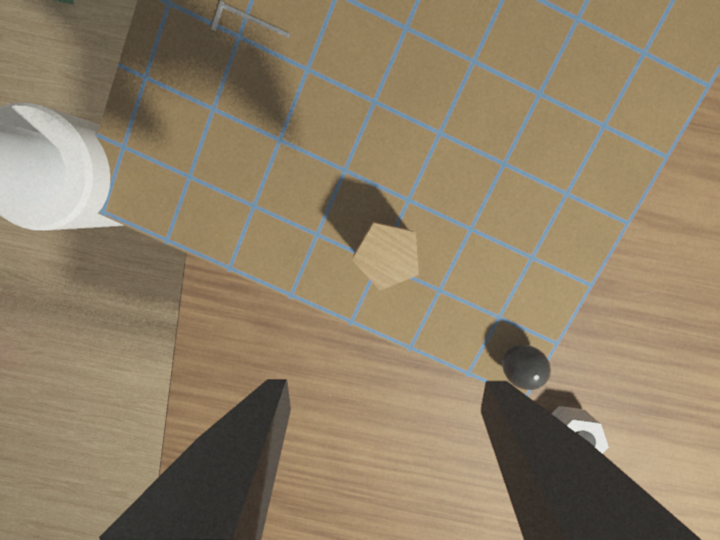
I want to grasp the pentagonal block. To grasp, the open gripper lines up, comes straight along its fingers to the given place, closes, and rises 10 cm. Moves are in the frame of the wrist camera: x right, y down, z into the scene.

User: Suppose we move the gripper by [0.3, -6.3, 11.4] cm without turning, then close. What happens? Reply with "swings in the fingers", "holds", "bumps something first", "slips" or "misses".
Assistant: holds
